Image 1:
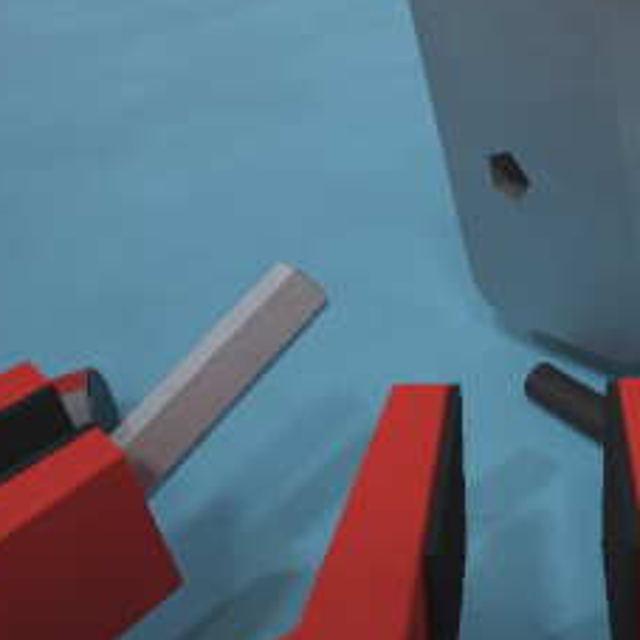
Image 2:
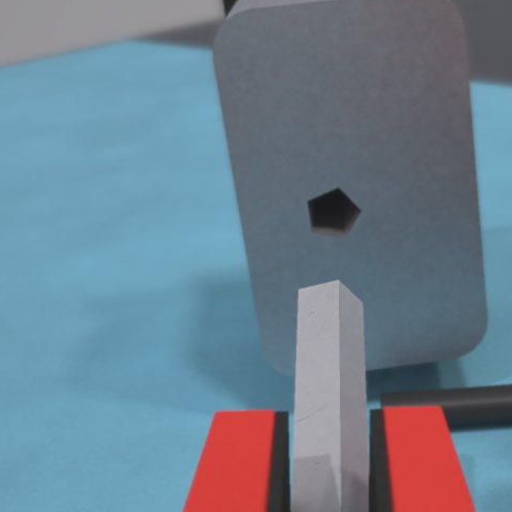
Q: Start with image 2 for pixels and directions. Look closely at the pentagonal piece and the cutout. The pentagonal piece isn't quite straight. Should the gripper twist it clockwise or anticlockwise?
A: anticlockwise
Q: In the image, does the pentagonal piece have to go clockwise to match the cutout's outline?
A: No.
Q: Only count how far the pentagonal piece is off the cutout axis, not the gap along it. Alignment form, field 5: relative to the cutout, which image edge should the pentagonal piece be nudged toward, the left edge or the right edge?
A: Right edge
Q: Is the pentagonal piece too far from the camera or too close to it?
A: Too close to the camera, by 1 mm.
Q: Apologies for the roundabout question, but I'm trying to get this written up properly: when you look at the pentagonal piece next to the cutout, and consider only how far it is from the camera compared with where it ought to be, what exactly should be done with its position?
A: Move it farther from the camera
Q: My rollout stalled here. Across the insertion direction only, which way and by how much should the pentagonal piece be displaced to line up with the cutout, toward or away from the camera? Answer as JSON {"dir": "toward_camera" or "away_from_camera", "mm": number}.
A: {"dir": "away_from_camera", "mm": 1}
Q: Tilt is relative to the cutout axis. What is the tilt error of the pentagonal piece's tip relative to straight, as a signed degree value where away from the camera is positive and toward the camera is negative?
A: -21.5°
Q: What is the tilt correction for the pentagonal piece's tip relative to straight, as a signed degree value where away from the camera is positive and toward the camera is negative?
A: +21.5°
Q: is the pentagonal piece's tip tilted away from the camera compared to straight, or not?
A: no
